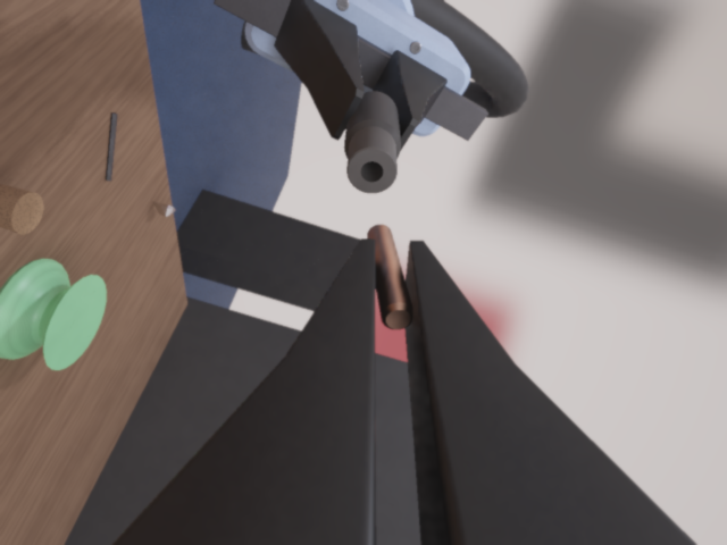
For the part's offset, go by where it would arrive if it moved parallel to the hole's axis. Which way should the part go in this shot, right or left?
It should go left.
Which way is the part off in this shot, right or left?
It's off to the right.
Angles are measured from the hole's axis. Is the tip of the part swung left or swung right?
It's swung left.
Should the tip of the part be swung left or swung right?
It should be swung right.
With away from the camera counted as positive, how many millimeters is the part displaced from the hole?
3 mm
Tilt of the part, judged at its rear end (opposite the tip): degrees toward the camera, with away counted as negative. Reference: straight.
8°
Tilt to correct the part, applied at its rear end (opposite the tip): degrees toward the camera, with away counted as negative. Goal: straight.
-8°
